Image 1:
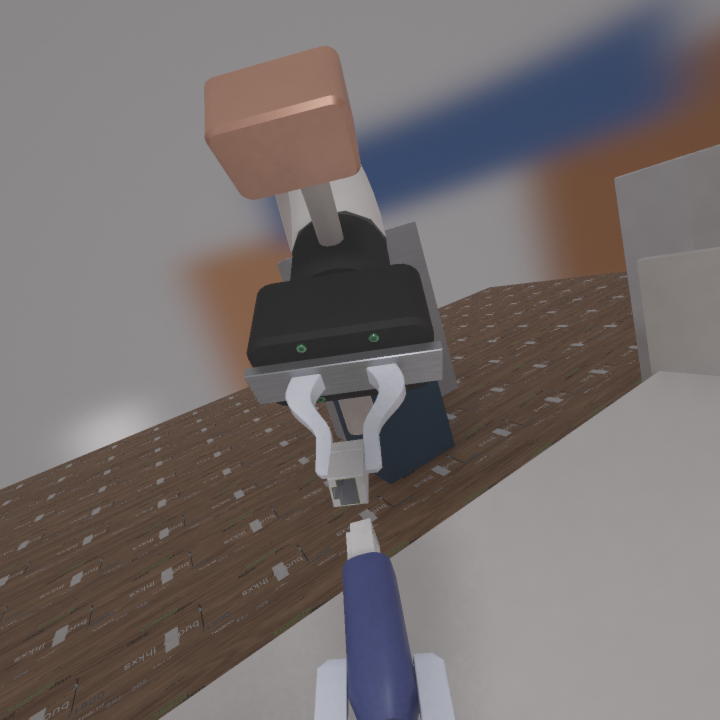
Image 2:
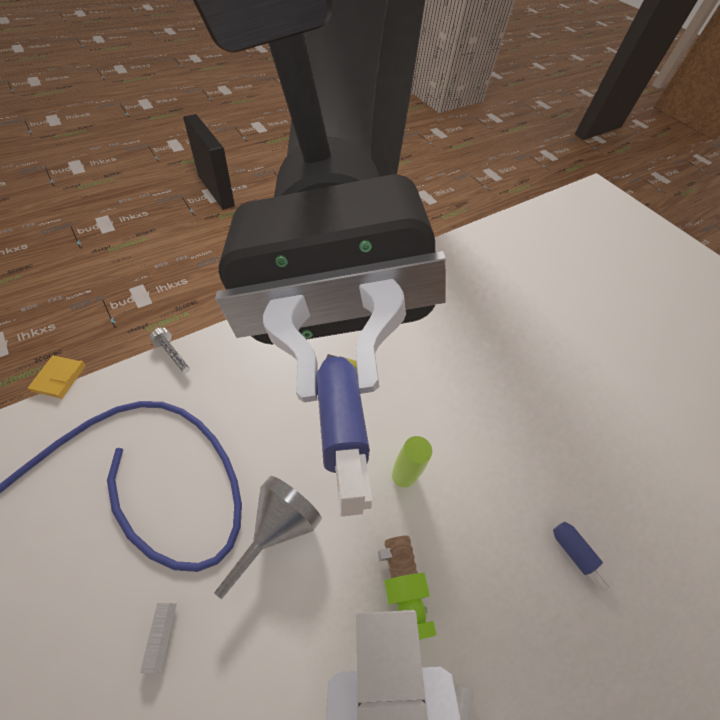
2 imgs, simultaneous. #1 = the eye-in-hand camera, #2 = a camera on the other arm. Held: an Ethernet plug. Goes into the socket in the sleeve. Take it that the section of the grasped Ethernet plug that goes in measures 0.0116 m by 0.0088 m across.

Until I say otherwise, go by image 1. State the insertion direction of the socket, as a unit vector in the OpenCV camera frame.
[0.01, -0.42, 0.91]
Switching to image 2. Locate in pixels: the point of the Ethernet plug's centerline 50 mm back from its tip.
(335, 373)
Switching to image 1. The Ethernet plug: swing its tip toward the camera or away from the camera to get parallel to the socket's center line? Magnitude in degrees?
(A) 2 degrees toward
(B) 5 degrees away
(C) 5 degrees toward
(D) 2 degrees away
A
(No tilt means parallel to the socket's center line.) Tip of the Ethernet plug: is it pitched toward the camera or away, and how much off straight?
Away, 2°
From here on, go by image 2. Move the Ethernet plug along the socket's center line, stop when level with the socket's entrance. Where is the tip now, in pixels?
(354, 614)
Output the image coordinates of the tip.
(352, 507)
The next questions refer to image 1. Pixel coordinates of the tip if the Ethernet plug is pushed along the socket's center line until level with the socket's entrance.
(364, 478)
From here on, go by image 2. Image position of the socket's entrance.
(386, 618)
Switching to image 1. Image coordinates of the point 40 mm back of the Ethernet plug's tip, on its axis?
(381, 667)
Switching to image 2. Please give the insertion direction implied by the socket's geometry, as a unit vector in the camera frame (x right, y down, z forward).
[0.04, 0.73, -0.68]
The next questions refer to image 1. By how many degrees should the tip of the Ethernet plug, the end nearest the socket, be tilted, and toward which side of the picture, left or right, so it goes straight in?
6° to the right
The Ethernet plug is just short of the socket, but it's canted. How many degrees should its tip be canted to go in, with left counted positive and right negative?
-6°
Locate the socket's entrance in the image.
(347, 491)
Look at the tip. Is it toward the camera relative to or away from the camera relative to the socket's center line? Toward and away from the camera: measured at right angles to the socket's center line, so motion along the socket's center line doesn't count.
Toward
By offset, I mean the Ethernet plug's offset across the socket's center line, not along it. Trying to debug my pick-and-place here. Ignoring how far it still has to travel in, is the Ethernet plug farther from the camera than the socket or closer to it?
Closer
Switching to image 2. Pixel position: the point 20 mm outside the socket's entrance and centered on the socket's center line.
(380, 534)
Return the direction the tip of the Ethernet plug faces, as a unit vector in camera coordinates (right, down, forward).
[0.14, 0.73, -0.67]
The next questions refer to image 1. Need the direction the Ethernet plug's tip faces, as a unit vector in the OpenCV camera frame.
[-0.09, -0.39, 0.92]
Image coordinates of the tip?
(364, 533)
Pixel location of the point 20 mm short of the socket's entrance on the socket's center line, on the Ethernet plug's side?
(345, 532)
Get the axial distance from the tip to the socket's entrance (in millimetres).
26.0 mm
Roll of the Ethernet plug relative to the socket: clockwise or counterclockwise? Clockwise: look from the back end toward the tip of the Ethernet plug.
Counterclockwise
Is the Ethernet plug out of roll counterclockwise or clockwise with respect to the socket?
Counterclockwise
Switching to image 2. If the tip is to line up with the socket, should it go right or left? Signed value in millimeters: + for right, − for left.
7.5
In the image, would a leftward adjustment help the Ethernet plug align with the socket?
No
